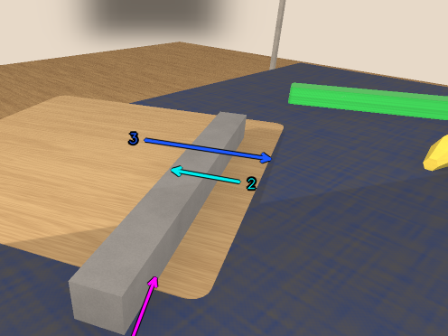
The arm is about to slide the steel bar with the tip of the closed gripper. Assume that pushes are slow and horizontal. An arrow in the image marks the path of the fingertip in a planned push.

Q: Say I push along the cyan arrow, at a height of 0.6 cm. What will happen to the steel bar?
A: It slides, and turns counterclockwise by about 15° (seen from above).

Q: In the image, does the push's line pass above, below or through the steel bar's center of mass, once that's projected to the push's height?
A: Above it

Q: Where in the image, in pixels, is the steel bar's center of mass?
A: [190, 181]

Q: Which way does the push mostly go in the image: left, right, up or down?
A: left
